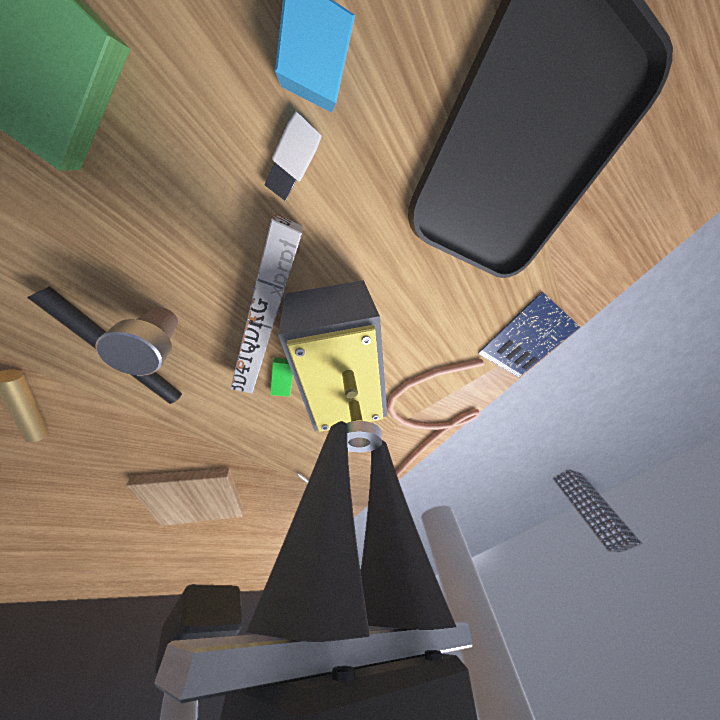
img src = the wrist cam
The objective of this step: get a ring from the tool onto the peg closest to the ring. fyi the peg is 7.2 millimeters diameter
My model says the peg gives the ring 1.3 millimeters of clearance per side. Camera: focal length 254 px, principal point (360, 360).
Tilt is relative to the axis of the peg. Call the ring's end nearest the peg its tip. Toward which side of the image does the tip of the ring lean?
Right
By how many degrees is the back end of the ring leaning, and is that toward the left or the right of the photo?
10°, toward the left.
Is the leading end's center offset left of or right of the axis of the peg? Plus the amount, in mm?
0 mm
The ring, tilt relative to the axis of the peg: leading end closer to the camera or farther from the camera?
closer
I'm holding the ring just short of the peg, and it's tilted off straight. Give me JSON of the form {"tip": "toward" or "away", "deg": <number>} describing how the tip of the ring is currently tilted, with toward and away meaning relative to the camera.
{"tip": "toward", "deg": 8}
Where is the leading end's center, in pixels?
(359, 431)
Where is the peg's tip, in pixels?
(351, 394)
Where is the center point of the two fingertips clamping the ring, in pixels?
(359, 433)
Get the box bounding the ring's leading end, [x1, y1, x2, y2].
[337, 420, 381, 441]
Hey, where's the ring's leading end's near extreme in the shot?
(356, 420)
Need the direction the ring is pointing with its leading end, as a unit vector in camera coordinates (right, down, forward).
[0.00, -0.73, 0.68]
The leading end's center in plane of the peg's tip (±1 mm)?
no
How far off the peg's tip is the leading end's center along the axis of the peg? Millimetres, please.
24 mm
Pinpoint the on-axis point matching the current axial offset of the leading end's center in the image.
(358, 432)
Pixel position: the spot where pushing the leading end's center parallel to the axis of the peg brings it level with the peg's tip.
(352, 394)
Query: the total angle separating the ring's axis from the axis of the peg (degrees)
12°
